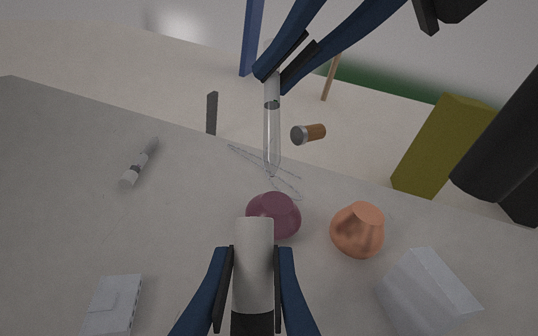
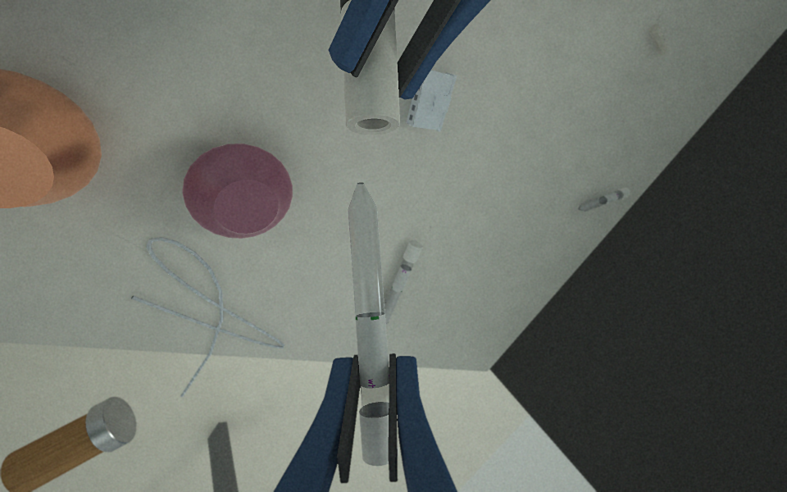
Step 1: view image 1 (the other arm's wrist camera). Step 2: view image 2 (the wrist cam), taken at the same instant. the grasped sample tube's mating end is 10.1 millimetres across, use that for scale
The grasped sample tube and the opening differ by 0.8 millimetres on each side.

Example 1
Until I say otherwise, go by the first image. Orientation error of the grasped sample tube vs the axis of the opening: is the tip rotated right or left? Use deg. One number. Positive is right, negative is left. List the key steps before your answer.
Tip at [271, 176]
50 mm back along its center line: [271, 99]
If it were straight, that would be at [271, 101]
The difference has a component of 0.0 px right
At about 1.59 px/mm, that's 0.0 / 1.59 = 0.0 mm
Its tail end leans asin(0.0 / 50) = 0° that way
Final answer: 0

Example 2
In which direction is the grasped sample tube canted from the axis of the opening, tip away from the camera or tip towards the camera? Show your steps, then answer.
Tip at [271, 176]
50 mm back along its center line: [271, 99]
If it were straight, that would be at [271, 101]
The difference has a component of 2.0 px towards the camera
At about 0.96 px/mm, that's 2.0 / 0.96 = 2.1 mm
Its tail end leans asin(2.1 / 50) = 2° that way, so its tip points away from the camera
Final answer: away

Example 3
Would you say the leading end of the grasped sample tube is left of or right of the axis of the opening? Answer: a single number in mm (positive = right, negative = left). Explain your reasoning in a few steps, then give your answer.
Tip at [271, 176], opening at [254, 218]
Gap along the axis ≈ 23.1 mm
Pushed straight in, it lands at [272, 218]
Its miss has a component of 17.3 px right
Scale that way ≈ 1.88 px/mm
Offset = 17.3 / 1.88 = 9.2 mm
Final answer: 9.2

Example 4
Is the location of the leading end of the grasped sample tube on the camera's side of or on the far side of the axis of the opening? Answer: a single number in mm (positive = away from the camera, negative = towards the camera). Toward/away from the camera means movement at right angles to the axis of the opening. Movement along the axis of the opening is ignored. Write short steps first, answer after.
The first image: tip at [271, 176], opening at [254, 218]
The second image: tip at [360, 183], opening at [373, 125]
Let g be the gap along the axis, d the offset away from the first image's camera, and s the offset to the right in the first image
s ≈ 9.2 mm
In the first image it looks 23.2 mm out along the axis: 0.99 g - 0.11 d = 23.2
In the second image it looks -5.3 mm across the axis (right is positive): -0.69 d - 0.73 s = -5.3
Solving: g = 23.2 mm, d = -2.1 mm
Final answer: -2.1
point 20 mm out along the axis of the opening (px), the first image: [255, 182]
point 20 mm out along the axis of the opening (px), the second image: [375, 179]
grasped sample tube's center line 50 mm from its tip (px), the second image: [371, 328]
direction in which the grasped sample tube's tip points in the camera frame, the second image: [-0.08, -1.00, 0.05]
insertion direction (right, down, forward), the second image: [-0.05, -1.00, 0.02]
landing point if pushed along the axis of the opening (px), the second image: [357, 117]

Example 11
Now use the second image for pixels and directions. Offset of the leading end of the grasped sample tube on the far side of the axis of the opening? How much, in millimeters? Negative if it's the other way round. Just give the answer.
-7.7

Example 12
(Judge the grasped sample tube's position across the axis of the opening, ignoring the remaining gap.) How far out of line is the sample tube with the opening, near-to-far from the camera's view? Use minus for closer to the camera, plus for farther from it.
-7.7 mm
